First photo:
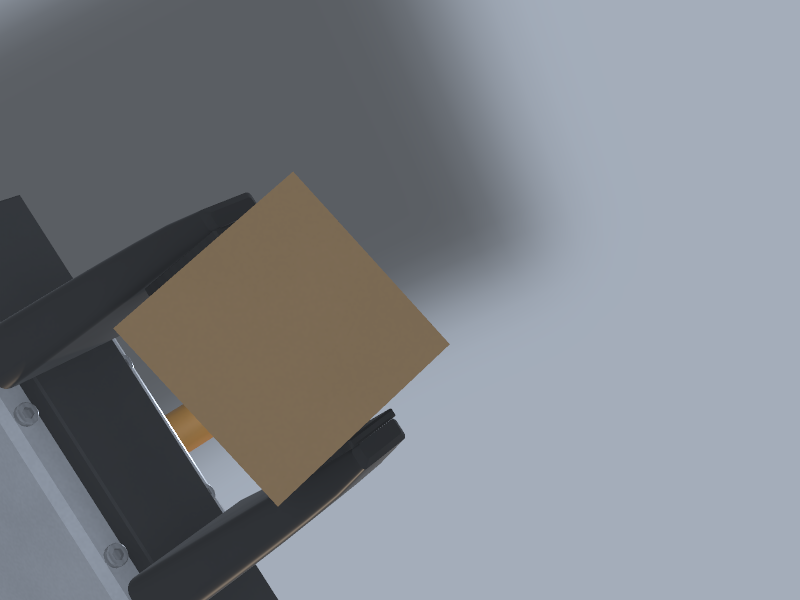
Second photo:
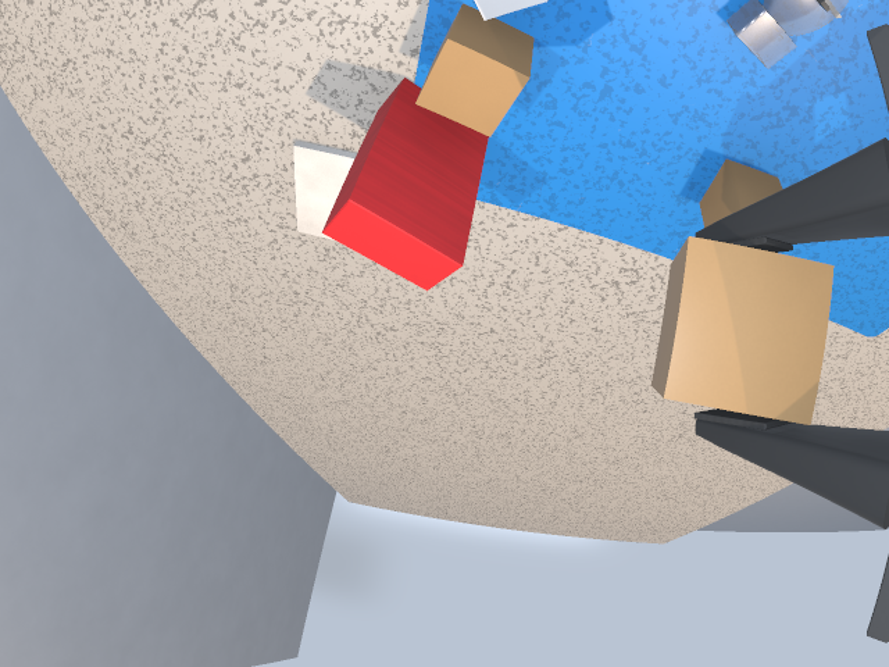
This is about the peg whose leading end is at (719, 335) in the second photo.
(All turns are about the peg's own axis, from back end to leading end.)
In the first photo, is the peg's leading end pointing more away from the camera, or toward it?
toward
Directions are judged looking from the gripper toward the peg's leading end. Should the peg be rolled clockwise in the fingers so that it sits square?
no
